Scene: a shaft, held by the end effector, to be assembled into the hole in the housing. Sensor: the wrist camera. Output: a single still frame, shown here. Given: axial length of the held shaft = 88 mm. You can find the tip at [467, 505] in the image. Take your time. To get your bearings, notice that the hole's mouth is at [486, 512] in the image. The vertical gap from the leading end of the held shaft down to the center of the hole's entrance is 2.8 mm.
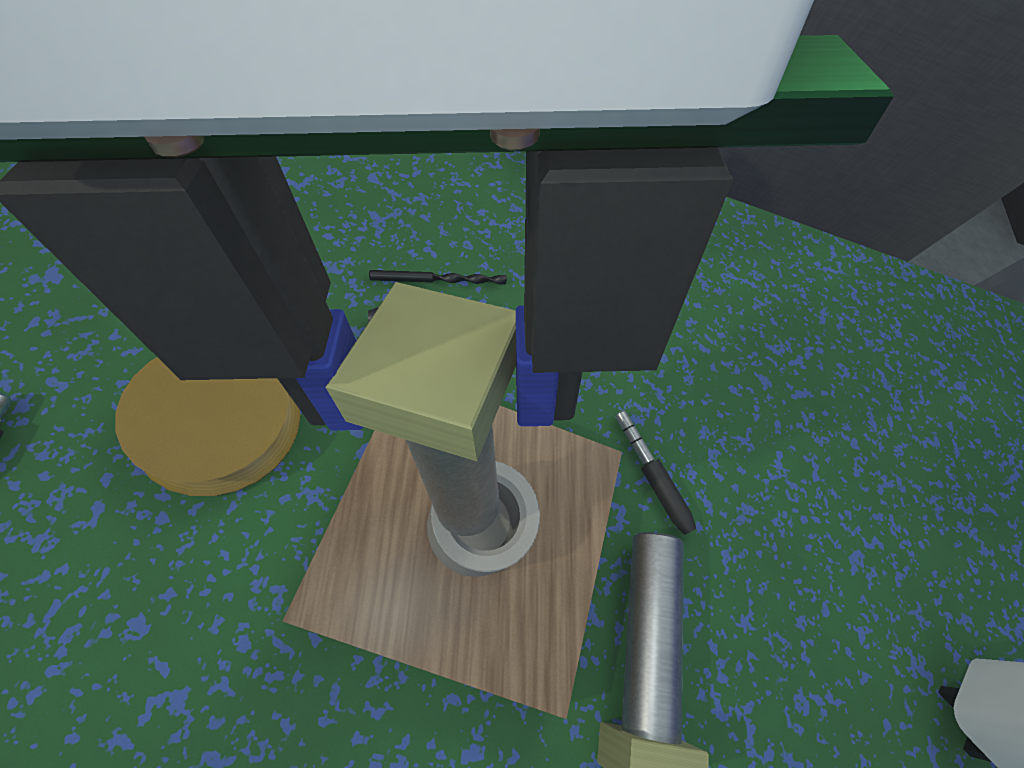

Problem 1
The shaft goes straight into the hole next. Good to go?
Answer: No. Tilt the shaft's top 13° right and 9° down in the image, pivoting on its tip. Move the shaft 7.3 mm right and 1.8 mm down in the image. Then push it straight in.
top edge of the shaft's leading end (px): [469, 478]
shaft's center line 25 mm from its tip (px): [460, 476]
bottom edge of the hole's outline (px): [486, 549]
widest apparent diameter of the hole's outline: 72 px
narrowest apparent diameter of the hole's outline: 69 px
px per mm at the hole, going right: 2.8
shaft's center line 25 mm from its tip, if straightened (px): [478, 489]
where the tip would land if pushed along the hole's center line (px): [466, 506]
